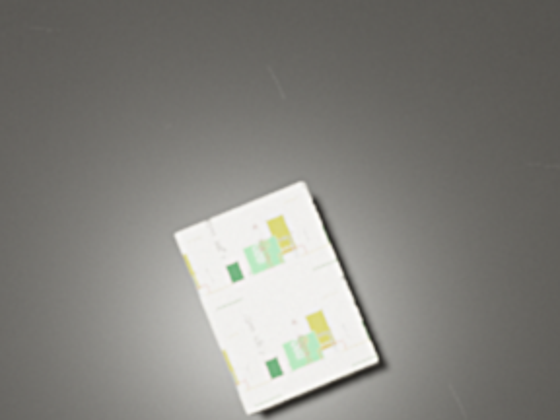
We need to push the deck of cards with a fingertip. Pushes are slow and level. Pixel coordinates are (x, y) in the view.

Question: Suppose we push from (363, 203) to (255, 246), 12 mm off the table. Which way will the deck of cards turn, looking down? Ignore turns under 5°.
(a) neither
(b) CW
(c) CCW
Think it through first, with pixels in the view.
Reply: In the view, it goes mostly left.
The center of mass is at (279, 300).
The push's line passes above the center of mass.
Pushing left, above the center of mass, turns it counterclockwise.
Answer: c
